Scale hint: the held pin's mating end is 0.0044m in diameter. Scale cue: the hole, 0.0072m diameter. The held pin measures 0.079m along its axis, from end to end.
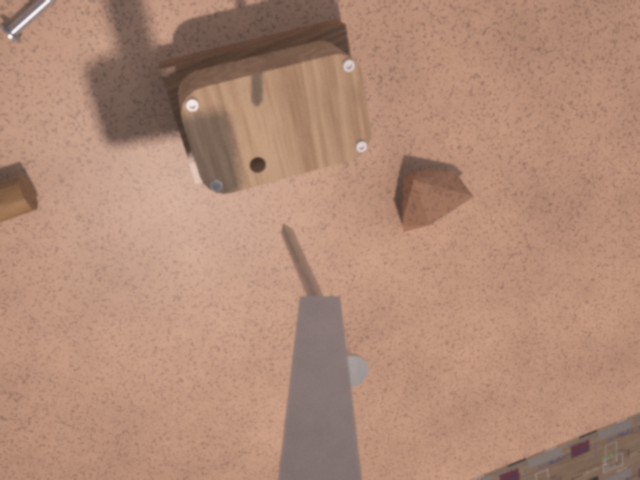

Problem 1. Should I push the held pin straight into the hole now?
Yes. It's lined up and straight, so push it straight in.

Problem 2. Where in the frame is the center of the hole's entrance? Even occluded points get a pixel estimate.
(257, 165)

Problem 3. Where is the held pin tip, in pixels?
(283, 224)

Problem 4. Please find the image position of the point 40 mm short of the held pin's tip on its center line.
(310, 285)

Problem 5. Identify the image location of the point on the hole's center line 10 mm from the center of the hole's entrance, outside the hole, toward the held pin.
(261, 173)

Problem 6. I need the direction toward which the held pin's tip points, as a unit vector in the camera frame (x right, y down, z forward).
[-0.24, -0.46, 0.86]

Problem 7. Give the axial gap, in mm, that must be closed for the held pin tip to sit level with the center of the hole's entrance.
59 mm

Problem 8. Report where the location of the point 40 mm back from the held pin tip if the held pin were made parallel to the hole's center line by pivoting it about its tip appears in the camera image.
(310, 285)

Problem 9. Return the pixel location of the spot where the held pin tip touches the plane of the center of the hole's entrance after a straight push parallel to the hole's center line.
(257, 163)
